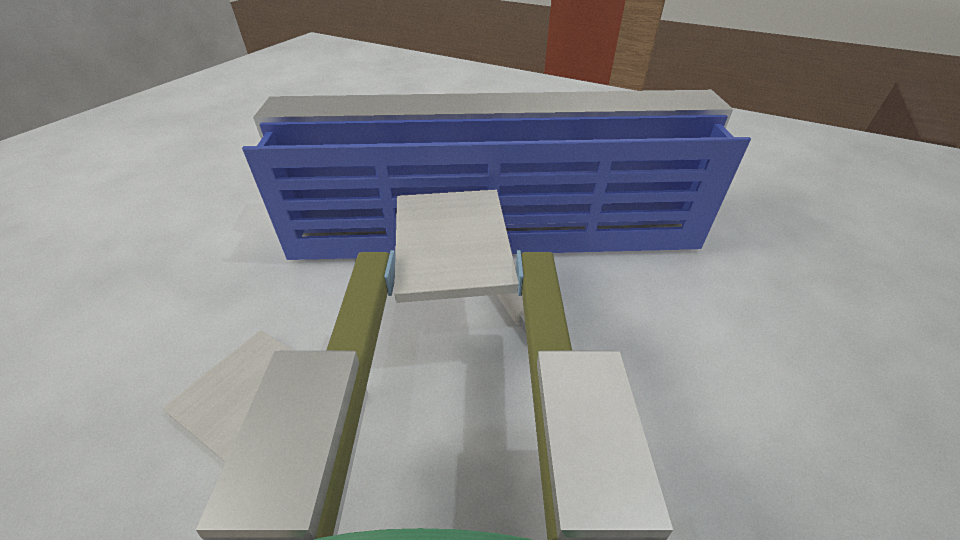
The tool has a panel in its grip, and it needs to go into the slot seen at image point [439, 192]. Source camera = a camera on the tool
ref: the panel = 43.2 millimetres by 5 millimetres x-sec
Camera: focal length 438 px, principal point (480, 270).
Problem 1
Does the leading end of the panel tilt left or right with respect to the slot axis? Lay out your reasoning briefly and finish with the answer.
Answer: Leading end at (447, 197)
50 mm back along its center line: (456, 280)
If it were straight, that would be at (445, 275)
The difference has a component of 10.6 px right
At about 2.8 px/mm, that's 10.6 / 2.8 = 3.8 mm
Its tail end leans asin(3.8 / 50) = 4° that way, so its leading end points left
So: Left
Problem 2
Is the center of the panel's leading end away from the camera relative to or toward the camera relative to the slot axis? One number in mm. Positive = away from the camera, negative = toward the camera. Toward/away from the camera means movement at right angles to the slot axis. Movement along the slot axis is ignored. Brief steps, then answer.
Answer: Leading end at (447, 197), slot at (439, 192)
Gap along the axis ≈ 7.7 mm
Pushed straight in, it lands at (447, 187)
Its miss has a component of 5.5 px toward the camera
Scale that way ≈ 1.88 px/mm
Offset = 5.5 / 1.88 = 2.9 mm
So: -2.9
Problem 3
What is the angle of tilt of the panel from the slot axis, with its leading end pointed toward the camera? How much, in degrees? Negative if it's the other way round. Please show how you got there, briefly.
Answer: Leading end at (447, 197)
50 mm back along its center line: (456, 280)
If it were straight, that would be at (445, 275)
The difference has a component of 4.5 px away from the camera
At about 2.01 px/mm, that's 4.5 / 2.01 = 2.2 mm
Its tail end leans asin(2.2 / 50) = 3° that way, so its leading end points toward the camera
So: 3
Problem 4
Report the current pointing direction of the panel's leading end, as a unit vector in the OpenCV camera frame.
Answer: [-0.11, -0.71, 0.69]
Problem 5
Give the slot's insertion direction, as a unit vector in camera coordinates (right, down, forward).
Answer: [-0.04, -0.68, 0.73]
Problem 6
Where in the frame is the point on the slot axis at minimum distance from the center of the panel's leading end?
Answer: (439, 202)
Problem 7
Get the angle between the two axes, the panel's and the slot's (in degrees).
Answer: 5°
